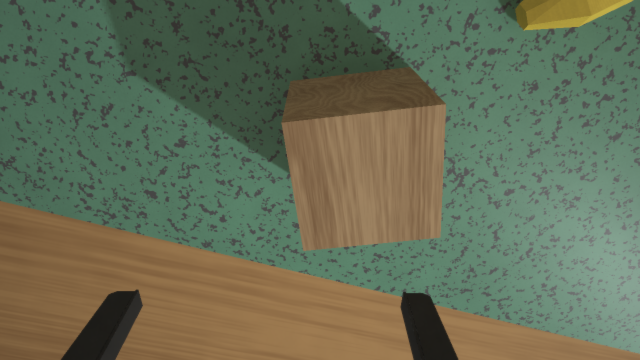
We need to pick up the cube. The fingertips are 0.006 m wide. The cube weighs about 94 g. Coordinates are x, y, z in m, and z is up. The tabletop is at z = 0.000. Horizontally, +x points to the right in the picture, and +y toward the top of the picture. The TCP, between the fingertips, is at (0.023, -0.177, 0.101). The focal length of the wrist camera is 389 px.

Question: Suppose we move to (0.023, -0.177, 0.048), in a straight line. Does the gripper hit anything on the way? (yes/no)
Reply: yes

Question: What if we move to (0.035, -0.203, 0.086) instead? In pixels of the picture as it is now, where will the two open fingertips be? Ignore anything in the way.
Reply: (215, 322) and (423, 323)

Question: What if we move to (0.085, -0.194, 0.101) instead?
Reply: (377, 340) and (613, 342)

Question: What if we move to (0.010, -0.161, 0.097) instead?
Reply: (84, 238) and (356, 241)

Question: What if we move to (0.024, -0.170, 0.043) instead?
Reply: (199, 172) and (376, 174)
